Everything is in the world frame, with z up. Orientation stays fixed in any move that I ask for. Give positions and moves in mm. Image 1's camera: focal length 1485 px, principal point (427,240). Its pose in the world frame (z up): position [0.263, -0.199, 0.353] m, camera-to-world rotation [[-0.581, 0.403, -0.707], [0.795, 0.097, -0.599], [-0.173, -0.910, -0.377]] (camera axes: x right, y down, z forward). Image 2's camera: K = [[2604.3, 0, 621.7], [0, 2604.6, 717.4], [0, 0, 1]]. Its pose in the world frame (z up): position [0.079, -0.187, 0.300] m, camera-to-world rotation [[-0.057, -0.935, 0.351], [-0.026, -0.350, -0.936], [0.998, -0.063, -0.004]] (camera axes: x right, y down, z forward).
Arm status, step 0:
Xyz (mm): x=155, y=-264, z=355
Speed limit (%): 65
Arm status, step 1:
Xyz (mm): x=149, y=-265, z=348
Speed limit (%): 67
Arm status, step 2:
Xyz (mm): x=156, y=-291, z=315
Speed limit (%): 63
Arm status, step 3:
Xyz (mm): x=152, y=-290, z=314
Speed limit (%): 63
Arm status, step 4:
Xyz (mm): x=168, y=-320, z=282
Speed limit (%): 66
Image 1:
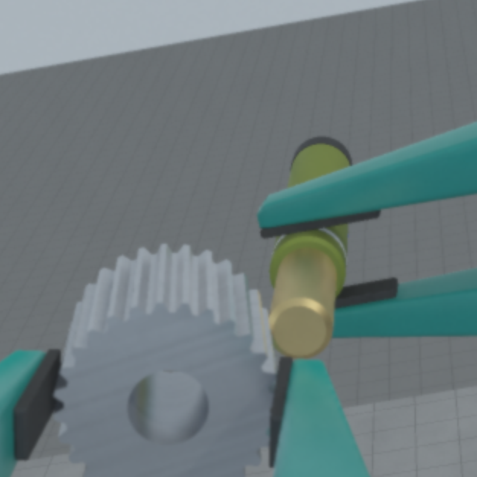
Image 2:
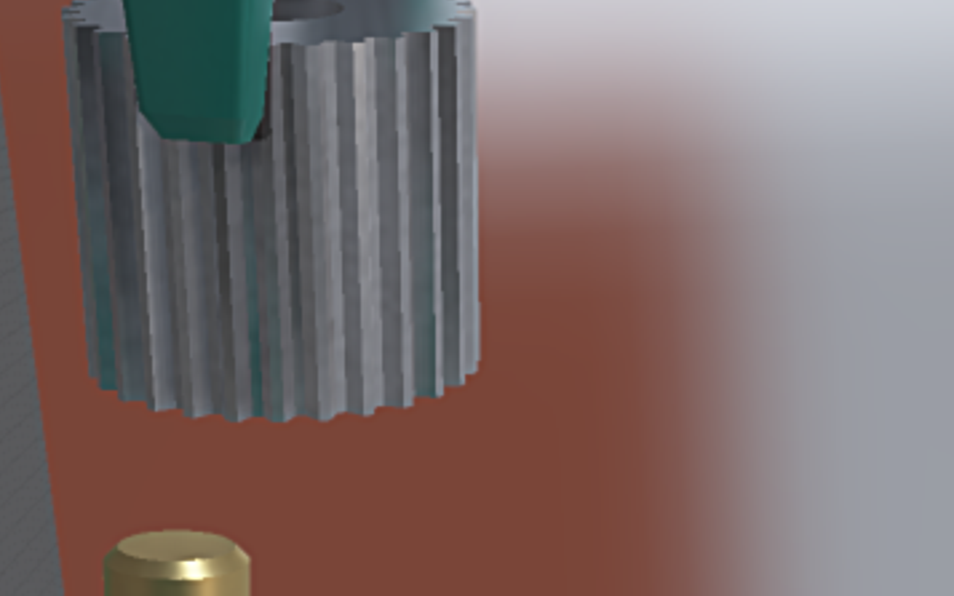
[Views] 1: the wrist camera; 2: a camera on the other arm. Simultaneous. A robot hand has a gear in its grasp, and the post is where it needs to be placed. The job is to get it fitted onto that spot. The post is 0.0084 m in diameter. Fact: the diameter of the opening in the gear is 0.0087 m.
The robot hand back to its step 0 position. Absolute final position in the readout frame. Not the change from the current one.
x=155, y=-264, z=355

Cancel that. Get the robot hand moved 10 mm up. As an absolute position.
x=168, y=-320, z=292
